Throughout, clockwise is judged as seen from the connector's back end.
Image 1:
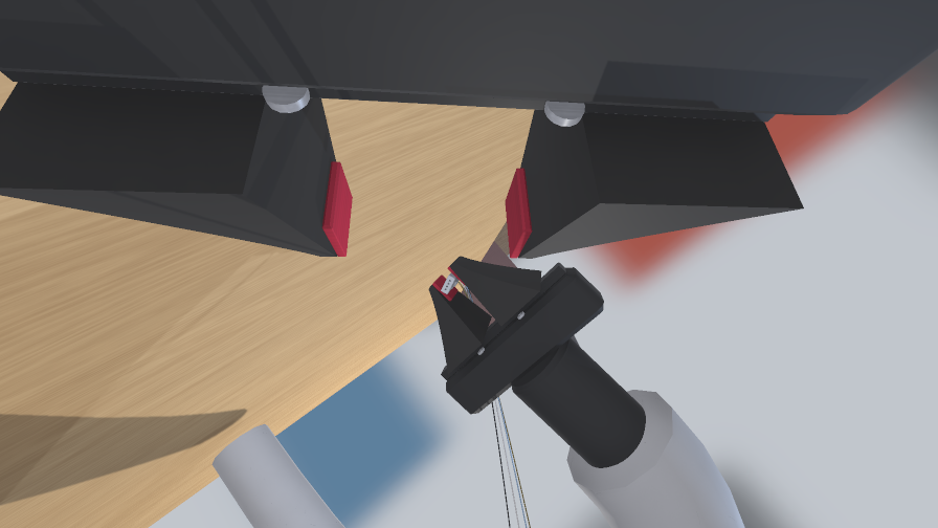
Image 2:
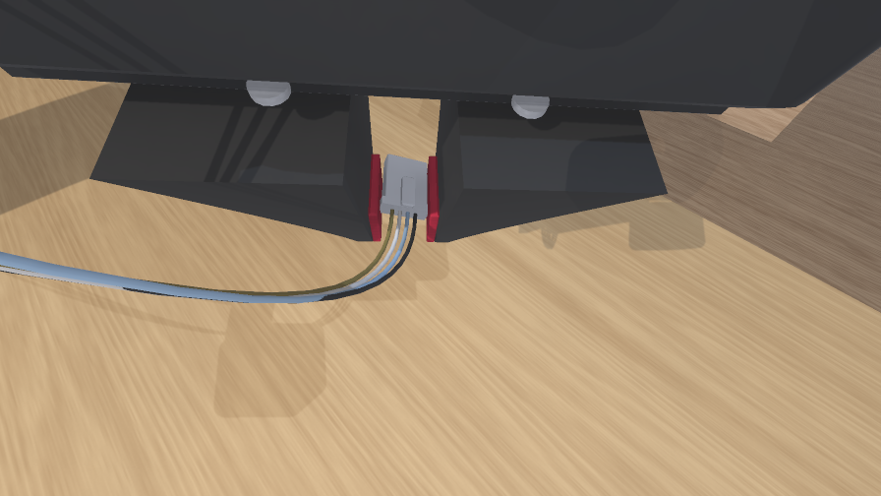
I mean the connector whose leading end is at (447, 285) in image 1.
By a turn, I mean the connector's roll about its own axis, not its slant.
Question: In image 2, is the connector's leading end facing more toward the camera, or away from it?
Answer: away
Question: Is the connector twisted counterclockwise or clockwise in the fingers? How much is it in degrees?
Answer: clockwise, 16 degrees
